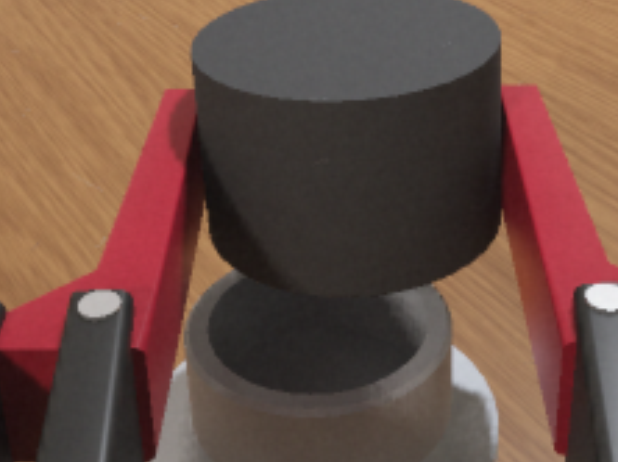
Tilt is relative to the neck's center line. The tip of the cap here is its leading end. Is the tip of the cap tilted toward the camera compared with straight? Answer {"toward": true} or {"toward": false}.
{"toward": true}
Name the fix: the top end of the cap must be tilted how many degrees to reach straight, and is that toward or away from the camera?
3 degrees toward the camera
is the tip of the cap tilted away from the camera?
no
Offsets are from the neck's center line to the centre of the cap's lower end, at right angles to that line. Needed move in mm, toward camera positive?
10.6 mm
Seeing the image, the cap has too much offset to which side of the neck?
The right
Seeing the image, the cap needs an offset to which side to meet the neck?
The left
